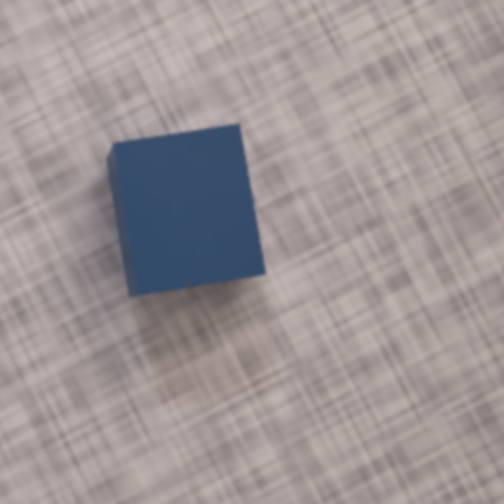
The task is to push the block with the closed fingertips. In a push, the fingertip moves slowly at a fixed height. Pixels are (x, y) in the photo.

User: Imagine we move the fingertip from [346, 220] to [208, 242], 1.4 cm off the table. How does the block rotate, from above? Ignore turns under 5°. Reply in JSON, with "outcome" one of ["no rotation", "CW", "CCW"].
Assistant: {"outcome": "CW"}
